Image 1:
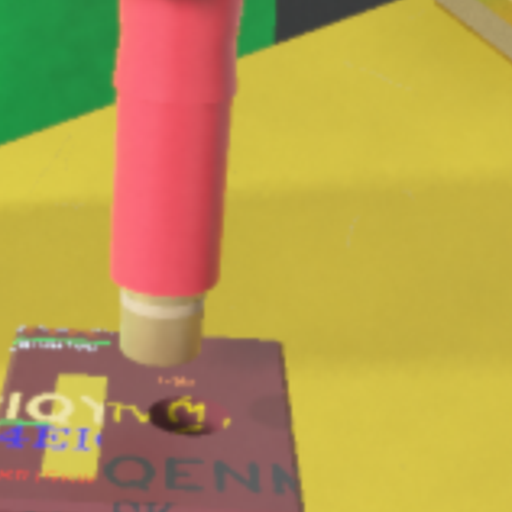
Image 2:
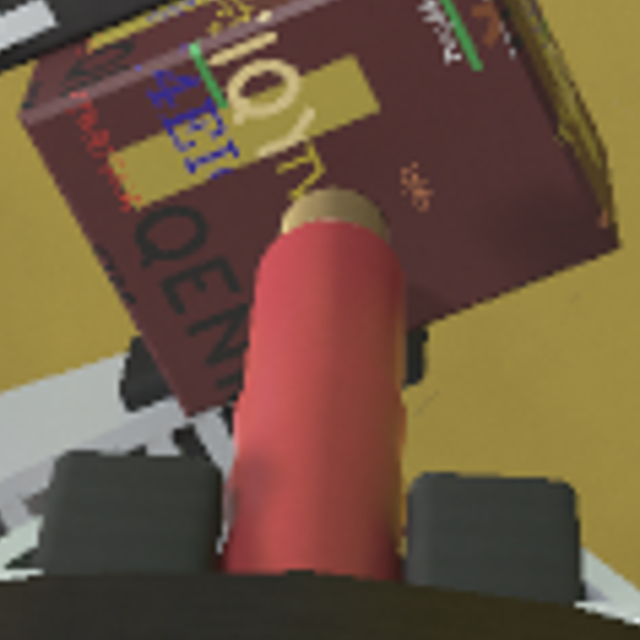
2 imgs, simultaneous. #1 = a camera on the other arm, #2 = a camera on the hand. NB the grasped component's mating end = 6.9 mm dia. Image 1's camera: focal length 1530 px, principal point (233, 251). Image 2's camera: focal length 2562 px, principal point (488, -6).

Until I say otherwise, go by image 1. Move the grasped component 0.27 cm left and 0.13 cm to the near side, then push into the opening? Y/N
No. That move goes the wrong way. Move the grasped component 0.27 cm right and 0.13 cm to the near side. Then push it straight in.
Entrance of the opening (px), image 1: (188, 415)
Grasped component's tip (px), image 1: (160, 349)
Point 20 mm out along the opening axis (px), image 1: (203, 194)
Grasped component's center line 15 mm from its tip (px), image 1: (170, 181)
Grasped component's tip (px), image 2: (334, 233)
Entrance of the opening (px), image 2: (336, 236)
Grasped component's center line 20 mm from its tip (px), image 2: (322, 397)
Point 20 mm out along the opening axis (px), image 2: (325, 393)
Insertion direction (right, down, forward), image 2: [-0.02, -0.38, 0.93]
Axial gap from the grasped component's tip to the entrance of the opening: 0.55 cm
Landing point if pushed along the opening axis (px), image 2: (337, 195)
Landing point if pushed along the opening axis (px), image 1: (156, 406)
